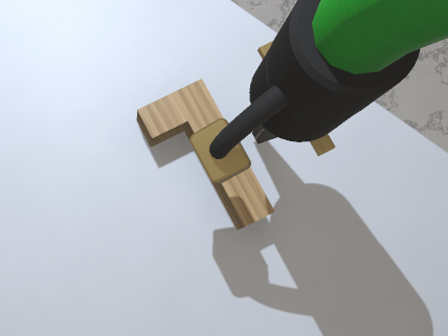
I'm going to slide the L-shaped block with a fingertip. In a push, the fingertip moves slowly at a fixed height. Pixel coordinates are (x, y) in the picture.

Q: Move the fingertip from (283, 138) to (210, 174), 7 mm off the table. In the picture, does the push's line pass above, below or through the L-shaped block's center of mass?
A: Below it

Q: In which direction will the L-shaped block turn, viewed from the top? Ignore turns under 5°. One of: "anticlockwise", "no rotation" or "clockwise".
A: clockwise
